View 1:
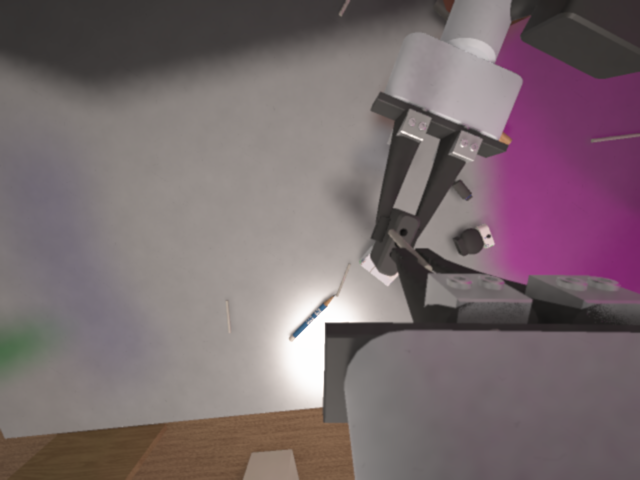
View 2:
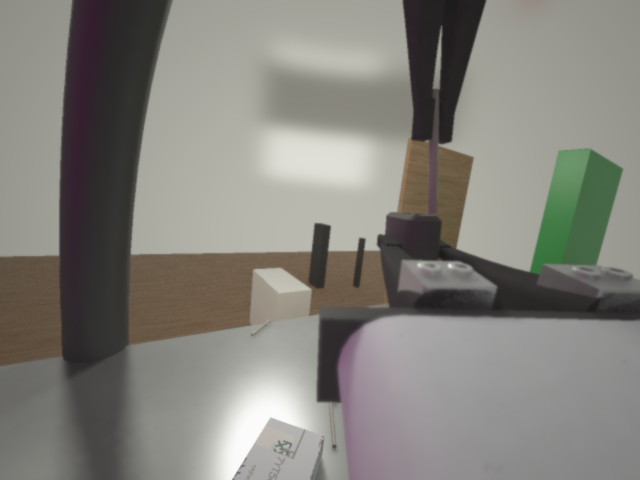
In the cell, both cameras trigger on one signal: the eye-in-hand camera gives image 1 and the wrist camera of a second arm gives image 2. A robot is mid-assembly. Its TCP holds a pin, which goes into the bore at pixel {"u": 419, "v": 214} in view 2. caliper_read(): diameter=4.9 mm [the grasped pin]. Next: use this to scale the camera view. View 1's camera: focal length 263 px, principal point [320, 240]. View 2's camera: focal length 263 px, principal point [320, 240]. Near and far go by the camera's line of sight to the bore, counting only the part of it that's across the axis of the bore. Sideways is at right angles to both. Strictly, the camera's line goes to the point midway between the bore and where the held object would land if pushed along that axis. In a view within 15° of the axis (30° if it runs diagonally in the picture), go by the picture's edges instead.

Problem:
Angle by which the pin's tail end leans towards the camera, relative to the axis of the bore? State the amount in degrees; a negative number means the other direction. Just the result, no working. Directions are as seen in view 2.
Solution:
-3
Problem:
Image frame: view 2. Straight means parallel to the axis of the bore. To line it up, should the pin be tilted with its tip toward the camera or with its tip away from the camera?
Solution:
Tilt it 3° with its tip away from the camera.
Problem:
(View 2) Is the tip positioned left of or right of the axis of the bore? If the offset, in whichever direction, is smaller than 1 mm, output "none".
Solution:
Right
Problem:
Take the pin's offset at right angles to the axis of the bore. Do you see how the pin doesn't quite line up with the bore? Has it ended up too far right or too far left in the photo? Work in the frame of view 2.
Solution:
It's ended up too far right.
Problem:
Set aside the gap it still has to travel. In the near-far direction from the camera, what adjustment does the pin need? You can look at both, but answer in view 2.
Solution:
Move it nearer the camera.
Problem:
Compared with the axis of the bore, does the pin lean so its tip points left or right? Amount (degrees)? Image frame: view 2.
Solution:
4° right
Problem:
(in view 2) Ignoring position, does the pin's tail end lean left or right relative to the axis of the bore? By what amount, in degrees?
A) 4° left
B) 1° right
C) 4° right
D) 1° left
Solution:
A
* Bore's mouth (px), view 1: [403, 232]
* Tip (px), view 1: [391, 232]
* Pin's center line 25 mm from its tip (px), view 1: [402, 243]
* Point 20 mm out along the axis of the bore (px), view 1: [412, 238]
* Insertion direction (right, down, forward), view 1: [0.00, -0.23, 0.97]
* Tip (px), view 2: [432, 214]
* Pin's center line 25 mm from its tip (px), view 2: [433, 167]
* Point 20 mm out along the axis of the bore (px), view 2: [423, 176]
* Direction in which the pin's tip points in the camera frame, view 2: [0.01, 1.00, 0.06]
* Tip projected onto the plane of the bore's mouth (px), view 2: [432, 214]
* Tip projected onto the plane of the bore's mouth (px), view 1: [391, 232]
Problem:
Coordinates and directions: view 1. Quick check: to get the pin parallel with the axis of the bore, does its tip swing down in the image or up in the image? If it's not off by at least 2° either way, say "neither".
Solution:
Down
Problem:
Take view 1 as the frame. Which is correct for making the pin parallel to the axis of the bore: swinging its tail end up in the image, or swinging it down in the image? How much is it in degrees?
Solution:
5° up
